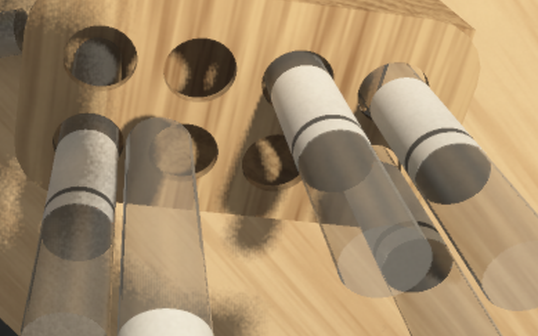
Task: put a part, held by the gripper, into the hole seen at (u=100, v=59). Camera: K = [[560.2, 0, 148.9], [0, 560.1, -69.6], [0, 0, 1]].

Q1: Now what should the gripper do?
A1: Move the part 13.1 mm left and 14.4 mm toward the camera. Then guide it straight in.
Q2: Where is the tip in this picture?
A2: [159, 141]
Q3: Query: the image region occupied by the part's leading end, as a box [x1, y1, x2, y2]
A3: [129, 117, 188, 165]
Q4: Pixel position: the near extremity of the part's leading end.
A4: [160, 117]
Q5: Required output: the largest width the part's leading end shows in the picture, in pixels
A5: 59 px
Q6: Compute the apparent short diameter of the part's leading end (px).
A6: 48 px
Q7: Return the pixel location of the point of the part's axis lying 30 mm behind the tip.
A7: [163, 268]
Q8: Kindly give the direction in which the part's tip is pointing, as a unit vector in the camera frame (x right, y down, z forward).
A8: [-0.01, -0.33, 0.94]
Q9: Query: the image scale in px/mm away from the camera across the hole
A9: 4.0
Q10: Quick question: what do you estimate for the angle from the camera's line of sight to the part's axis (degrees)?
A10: 40°
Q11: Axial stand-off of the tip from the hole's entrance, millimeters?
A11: 8.9 mm
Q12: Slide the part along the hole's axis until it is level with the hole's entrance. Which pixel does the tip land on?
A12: [157, 115]
